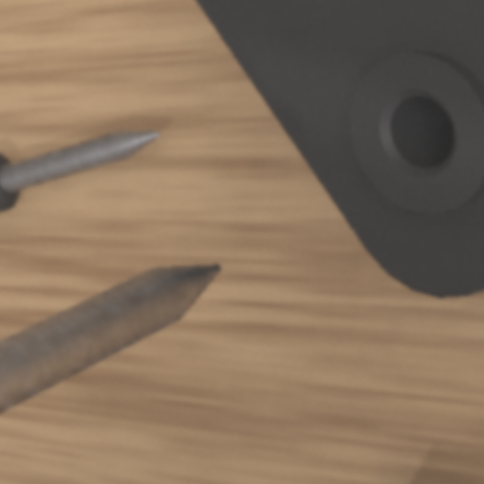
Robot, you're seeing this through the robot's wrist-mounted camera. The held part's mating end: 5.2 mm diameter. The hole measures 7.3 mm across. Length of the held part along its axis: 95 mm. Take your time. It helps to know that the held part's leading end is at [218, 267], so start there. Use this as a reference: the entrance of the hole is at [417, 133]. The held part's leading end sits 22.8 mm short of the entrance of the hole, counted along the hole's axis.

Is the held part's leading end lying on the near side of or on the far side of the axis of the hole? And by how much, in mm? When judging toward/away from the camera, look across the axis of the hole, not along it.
far side, 9.5 mm
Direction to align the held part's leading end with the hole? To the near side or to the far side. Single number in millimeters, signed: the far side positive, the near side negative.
-9.5
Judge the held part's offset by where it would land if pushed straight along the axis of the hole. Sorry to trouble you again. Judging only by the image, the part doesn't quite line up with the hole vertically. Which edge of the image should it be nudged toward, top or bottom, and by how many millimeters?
Top, 8.8 mm
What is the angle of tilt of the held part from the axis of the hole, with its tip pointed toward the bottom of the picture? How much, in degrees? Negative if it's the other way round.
-9
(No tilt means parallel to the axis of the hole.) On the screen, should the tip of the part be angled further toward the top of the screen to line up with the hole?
No
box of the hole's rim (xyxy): [386, 96, 449, 169]
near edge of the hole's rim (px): [448, 125]
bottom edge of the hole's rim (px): [427, 169]
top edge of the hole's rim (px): [406, 97]
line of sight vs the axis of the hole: 35 degrees
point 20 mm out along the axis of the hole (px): [289, 154]
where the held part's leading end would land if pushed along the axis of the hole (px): [365, 233]
